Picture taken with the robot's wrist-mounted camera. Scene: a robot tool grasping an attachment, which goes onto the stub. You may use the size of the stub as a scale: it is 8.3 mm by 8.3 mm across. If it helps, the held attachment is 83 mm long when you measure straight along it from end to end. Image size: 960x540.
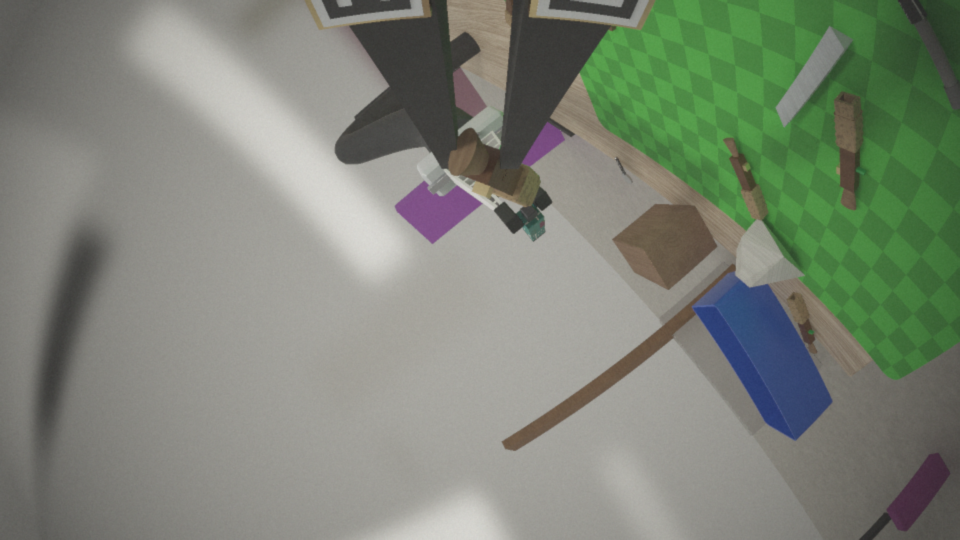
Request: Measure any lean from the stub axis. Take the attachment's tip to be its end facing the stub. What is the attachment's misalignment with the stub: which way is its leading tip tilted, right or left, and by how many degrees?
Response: Right, 8 degrees
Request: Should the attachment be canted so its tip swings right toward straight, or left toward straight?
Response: Left
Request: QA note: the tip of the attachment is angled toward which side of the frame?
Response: Right
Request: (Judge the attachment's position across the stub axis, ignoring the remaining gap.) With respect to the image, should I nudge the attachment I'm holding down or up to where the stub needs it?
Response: up
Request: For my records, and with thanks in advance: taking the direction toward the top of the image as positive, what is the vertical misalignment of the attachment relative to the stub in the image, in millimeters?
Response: -1.8 mm
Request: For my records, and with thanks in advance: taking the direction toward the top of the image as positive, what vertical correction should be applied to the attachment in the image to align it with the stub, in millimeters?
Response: +1.8 mm
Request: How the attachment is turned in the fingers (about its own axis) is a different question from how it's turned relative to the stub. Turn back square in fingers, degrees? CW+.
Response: -23°
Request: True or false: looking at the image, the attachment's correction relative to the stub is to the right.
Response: False
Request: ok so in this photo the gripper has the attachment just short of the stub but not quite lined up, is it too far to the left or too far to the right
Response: too far to the right
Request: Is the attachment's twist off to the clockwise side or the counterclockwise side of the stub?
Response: counterclockwise
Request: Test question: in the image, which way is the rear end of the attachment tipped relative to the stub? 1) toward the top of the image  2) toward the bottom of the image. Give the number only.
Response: 2
